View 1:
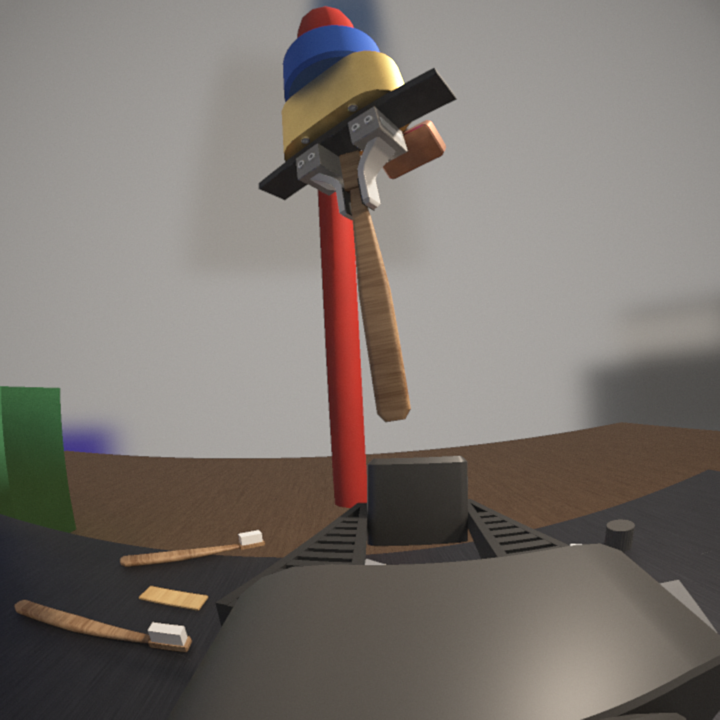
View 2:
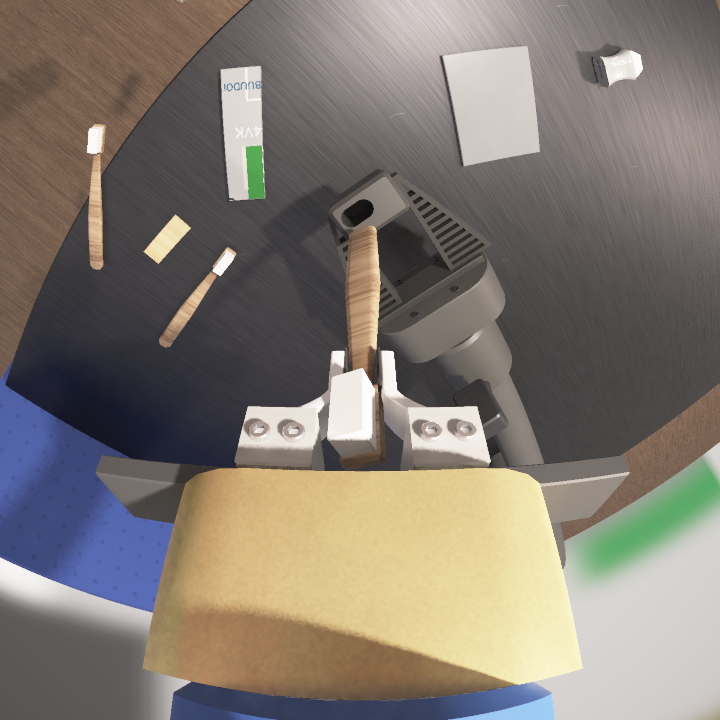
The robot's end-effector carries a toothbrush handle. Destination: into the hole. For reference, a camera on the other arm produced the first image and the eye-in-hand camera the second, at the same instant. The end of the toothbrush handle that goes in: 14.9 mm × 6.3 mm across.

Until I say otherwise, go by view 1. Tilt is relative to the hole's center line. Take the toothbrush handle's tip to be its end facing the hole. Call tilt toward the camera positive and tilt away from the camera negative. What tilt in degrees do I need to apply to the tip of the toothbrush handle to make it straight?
+8.0°
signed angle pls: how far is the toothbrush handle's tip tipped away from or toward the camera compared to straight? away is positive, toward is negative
+8.0°
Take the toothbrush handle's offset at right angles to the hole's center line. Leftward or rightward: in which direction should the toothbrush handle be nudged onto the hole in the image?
Rightward
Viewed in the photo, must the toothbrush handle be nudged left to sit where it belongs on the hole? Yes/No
No
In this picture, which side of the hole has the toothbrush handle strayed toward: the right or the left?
It has strayed toward the left.
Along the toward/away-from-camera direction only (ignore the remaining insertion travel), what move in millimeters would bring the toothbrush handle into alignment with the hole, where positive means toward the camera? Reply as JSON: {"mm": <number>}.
{"mm": -7}
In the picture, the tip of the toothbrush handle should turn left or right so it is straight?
left
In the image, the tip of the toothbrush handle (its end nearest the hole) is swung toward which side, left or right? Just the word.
right
